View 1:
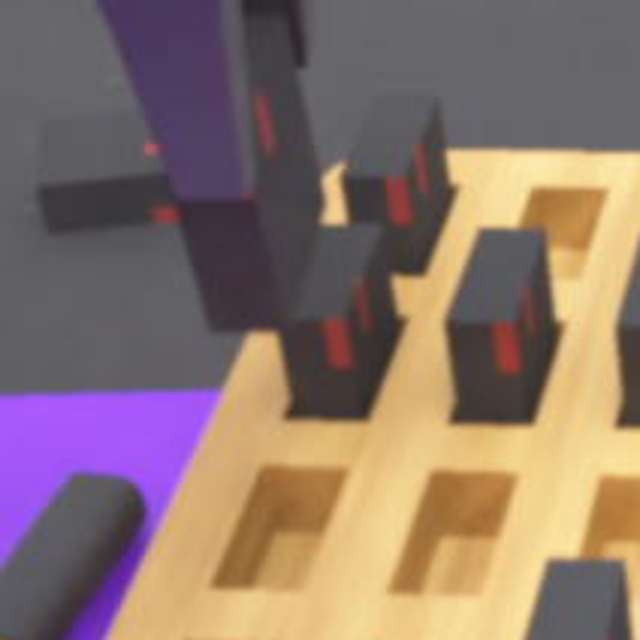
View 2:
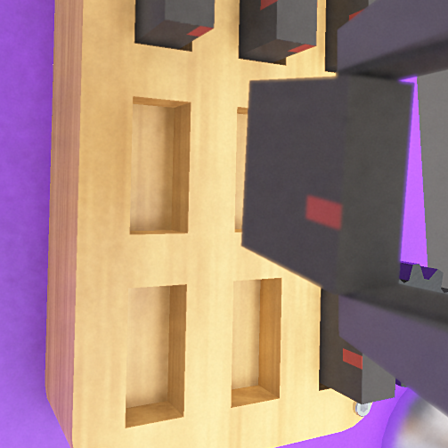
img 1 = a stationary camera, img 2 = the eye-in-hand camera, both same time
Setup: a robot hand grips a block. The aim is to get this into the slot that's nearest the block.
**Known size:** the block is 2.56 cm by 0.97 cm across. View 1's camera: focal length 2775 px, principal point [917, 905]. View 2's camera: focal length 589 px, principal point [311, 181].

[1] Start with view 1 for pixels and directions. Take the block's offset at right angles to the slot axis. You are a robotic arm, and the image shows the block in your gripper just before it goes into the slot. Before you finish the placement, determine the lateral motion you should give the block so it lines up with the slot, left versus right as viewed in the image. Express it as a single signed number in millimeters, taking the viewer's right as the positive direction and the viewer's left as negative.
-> -5.1 mm
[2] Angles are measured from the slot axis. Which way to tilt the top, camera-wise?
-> Away from the camera.
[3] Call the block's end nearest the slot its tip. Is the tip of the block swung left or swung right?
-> It's swung right.
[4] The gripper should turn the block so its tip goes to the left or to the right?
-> So the tip goes to the left.
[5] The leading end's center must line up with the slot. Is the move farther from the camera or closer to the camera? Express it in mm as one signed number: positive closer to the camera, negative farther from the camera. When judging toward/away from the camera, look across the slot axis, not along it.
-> -2.4
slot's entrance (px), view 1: [281, 526]
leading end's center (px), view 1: [270, 266]
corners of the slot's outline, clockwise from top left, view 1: [261, 464], [351, 467], [302, 591], [207, 589]
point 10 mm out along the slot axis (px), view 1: [267, 462]
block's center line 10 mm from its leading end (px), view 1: [252, 198]
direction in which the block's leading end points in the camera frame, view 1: [0.03, 0.64, 0.77]
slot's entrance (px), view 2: [161, 166]
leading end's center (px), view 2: [272, 164]
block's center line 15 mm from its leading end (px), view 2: [323, 175]
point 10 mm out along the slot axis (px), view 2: [177, 165]
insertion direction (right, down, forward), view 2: [-0.53, 0.00, 0.85]
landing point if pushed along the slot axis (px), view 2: [187, 170]
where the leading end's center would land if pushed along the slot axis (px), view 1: [322, 530]
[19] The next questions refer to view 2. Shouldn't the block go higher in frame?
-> Yes
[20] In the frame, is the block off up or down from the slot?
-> down
